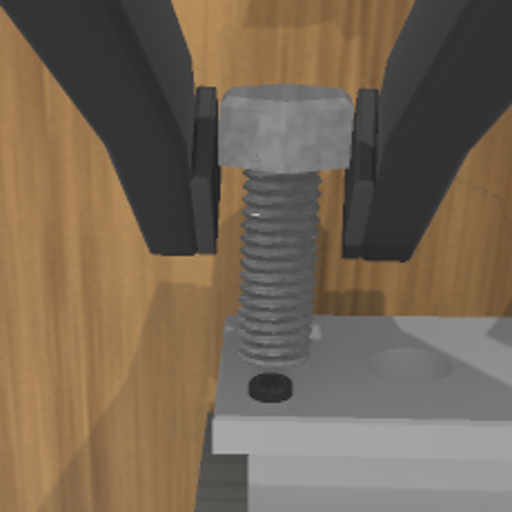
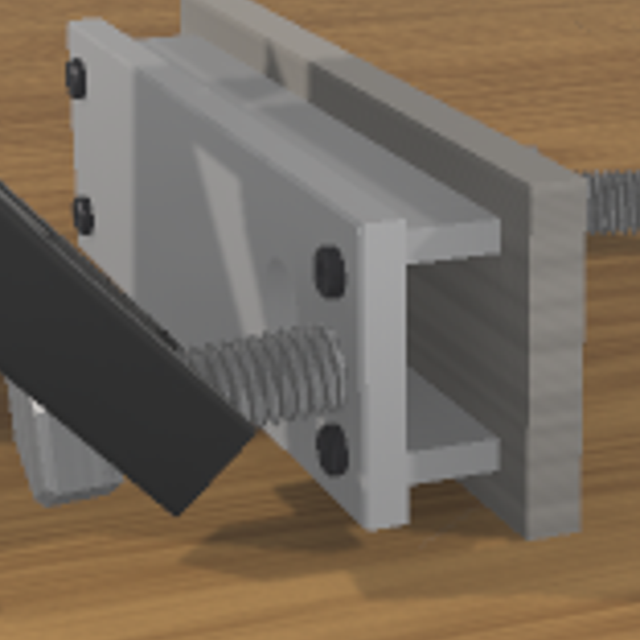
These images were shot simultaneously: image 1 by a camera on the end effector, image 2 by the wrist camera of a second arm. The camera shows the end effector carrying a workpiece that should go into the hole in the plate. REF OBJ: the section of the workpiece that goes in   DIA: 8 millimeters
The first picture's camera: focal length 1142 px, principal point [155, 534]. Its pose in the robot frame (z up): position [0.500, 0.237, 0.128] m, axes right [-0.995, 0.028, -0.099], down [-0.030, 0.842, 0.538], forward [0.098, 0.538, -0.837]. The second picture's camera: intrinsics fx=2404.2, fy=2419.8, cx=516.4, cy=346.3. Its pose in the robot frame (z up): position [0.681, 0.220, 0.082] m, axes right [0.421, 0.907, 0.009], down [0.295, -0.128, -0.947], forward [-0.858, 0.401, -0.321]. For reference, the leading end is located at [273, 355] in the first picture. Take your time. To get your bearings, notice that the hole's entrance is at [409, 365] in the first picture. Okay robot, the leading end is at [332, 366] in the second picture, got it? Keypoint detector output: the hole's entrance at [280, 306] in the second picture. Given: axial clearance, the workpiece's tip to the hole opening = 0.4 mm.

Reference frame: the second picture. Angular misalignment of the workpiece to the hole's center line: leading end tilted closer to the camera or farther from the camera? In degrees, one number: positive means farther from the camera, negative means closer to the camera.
-2
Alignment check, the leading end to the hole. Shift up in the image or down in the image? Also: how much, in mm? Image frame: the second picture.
Up, 6 mm
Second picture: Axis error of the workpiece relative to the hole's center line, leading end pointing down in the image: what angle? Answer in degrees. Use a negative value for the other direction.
-3
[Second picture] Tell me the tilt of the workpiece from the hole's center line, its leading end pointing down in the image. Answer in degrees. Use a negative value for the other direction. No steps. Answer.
-3
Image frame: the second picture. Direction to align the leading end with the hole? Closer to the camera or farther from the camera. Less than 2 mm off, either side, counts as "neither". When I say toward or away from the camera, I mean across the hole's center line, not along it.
Farther
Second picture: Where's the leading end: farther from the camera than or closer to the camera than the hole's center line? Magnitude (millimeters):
Closer, 13 mm
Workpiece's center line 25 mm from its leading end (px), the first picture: [286, 107]
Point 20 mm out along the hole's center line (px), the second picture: [61, 334]
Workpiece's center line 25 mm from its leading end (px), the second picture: [41, 425]
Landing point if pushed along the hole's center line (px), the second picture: [337, 365]
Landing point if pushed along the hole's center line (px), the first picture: [273, 359]
